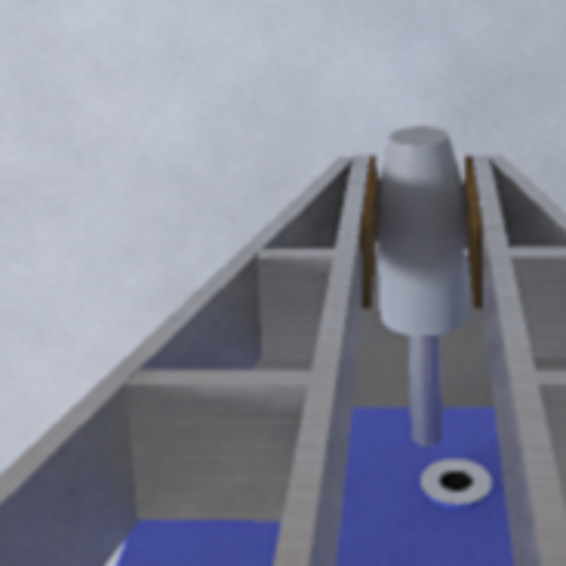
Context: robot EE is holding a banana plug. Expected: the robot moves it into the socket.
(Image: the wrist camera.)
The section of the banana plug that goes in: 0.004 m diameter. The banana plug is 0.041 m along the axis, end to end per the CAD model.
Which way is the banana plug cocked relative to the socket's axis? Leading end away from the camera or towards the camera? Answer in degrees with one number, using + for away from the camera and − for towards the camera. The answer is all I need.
1
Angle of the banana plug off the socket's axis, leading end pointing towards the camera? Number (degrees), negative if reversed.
-1
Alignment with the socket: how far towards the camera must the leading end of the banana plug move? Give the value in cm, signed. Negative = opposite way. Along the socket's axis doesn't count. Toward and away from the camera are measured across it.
-0.11
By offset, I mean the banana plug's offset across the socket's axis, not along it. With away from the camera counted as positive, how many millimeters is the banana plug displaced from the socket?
-1.1 mm
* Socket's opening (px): (456, 481)
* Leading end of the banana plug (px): (427, 440)
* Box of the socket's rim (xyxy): [438, 470, 473, 492]
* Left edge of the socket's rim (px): (438, 480)
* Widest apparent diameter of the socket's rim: 35 px
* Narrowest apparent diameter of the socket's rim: 22 px
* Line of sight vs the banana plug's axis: 55°
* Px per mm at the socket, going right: 7.6
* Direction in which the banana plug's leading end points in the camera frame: [0.03, 0.96, 0.26]
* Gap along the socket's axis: 0.69 cm
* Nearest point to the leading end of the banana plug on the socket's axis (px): (455, 435)
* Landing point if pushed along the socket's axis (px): (428, 486)
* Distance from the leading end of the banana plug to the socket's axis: 0.38 cm
